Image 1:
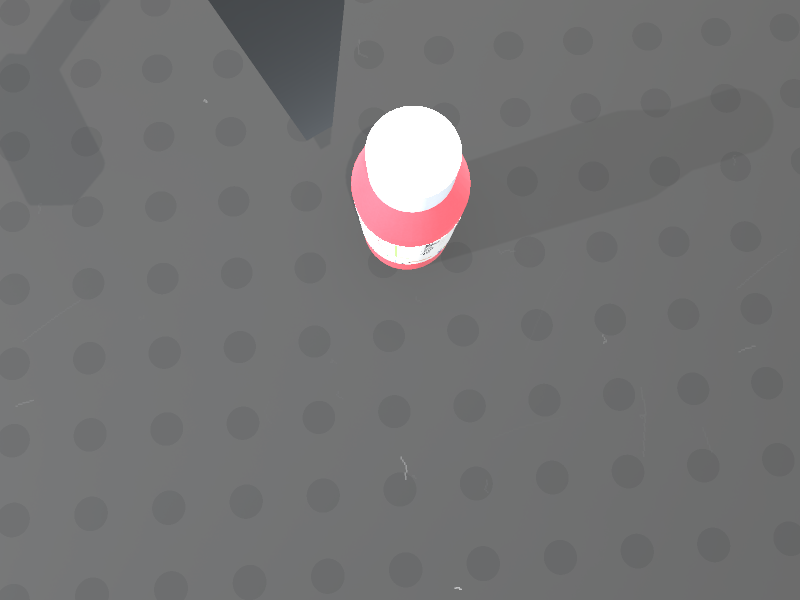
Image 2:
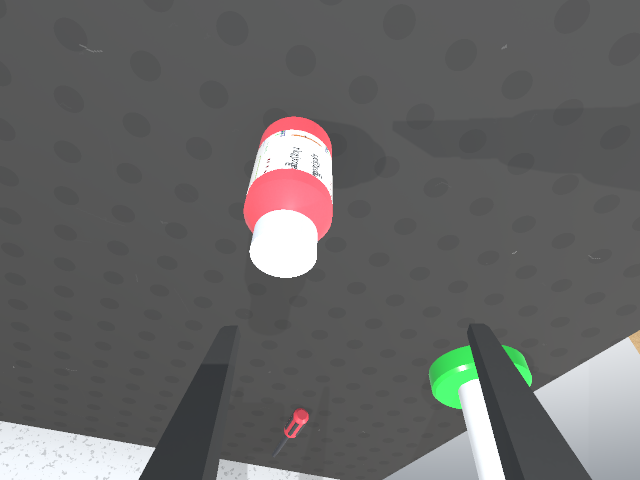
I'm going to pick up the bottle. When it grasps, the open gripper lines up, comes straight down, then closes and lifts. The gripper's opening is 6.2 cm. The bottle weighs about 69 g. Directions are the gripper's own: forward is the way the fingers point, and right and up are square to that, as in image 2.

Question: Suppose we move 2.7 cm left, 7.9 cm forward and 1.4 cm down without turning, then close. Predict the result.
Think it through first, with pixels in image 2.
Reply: Open fingertips: (214, 199) and (353, 196)
Their height above the table: 6.1 cm
Way in: clear.
The fingers overlap it by 2.4 cm from their tips.
They meet a corner or a slope.
That's too steep for friction to hold.
Answer: It slips out of the fingers as they lift.

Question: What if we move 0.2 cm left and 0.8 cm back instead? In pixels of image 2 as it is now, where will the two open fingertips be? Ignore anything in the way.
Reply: (227, 355) and (469, 354)

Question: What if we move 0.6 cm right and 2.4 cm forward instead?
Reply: (269, 266) and (467, 263)

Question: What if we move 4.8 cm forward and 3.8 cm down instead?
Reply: (273, 288) and (420, 286)

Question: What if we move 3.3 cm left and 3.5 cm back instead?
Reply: (58, 466) and (348, 467)

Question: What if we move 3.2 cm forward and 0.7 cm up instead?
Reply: (251, 231) and (447, 228)

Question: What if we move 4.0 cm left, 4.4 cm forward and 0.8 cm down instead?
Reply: (156, 243) and (323, 240)

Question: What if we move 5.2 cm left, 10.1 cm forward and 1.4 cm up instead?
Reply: (154, 120) and (294, 116)
